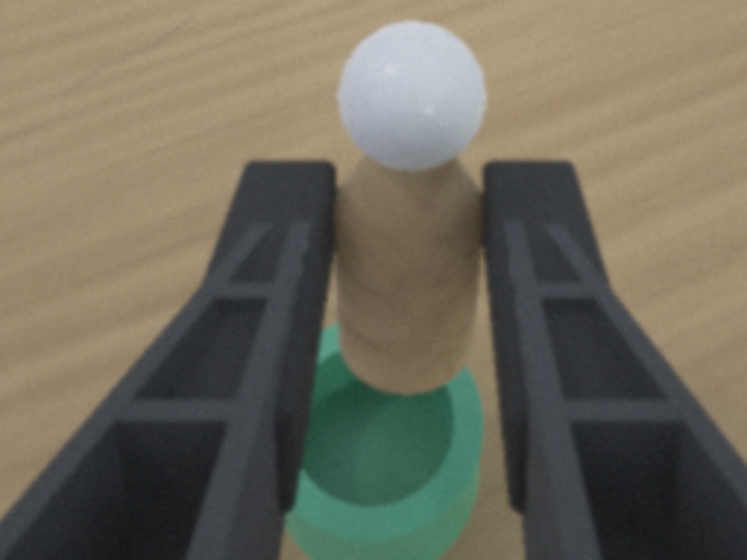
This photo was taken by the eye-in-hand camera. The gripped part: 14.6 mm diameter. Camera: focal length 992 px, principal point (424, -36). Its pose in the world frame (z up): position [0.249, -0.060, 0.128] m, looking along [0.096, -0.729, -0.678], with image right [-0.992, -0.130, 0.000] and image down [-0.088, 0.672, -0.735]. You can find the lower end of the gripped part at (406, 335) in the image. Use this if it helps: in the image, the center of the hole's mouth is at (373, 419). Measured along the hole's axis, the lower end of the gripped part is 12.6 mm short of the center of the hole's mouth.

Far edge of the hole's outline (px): (369, 341)
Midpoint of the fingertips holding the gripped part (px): (409, 197)
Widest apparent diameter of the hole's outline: 168 px
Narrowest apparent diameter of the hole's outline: 160 px
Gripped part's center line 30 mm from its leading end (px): (411, 122)
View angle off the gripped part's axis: 37°
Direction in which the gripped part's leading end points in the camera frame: [-0.03, 0.84, 0.54]
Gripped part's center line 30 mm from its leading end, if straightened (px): (401, 167)
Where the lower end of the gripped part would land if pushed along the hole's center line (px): (407, 388)
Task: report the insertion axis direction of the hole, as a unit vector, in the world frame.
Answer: [0.00, 0.00, -1.00]
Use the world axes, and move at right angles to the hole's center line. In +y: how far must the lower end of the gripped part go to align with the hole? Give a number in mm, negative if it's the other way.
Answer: 4.0
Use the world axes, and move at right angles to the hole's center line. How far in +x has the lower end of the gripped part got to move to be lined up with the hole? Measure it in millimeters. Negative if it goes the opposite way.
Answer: 3.4
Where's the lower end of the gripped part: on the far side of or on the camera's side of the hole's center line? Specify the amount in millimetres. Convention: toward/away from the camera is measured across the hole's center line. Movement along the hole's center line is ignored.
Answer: Far side, 3.2 mm
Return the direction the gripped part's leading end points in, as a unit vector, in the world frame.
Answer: [0.00, 0.18, -0.98]
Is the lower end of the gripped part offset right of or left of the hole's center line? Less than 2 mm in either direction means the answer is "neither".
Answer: Right
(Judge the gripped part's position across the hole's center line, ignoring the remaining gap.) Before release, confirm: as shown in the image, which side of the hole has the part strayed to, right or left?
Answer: Right
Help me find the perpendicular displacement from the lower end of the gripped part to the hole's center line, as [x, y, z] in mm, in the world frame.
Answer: [3.4, 4.0, 0.0]
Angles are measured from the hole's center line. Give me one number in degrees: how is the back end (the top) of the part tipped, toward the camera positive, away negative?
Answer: -10°
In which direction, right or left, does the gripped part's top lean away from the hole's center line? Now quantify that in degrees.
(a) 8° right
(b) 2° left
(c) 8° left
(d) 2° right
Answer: d
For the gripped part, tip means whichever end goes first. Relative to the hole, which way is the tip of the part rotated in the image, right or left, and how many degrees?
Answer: Left, 2 degrees
